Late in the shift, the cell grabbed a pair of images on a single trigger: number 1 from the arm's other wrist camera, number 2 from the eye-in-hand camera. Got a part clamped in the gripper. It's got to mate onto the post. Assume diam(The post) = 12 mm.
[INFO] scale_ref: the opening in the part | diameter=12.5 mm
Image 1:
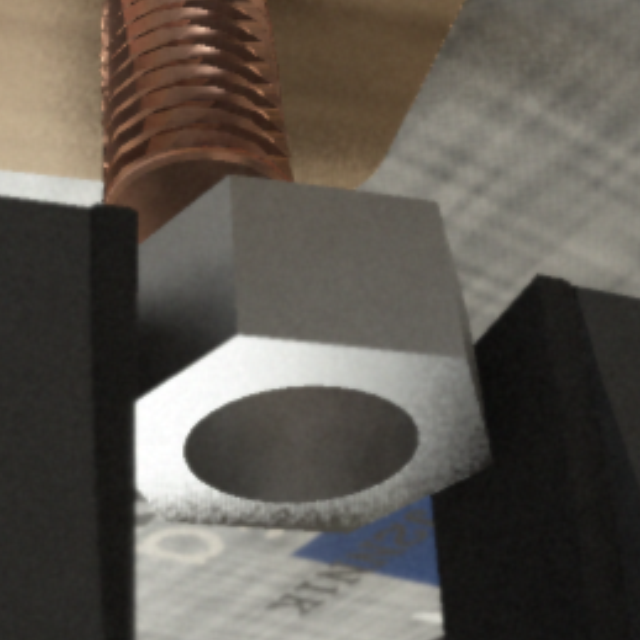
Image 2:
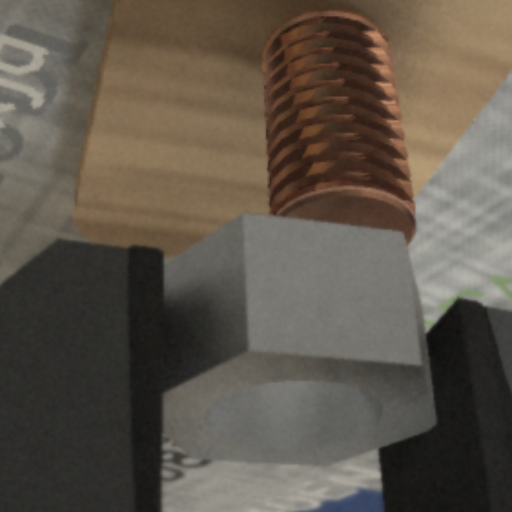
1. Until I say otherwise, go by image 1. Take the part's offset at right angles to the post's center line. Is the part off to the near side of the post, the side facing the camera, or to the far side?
far
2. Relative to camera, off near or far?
Far
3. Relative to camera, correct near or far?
Near
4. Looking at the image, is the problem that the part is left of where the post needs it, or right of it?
It's right of it.
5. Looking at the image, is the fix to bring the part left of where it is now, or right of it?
The fix is to bring it left.
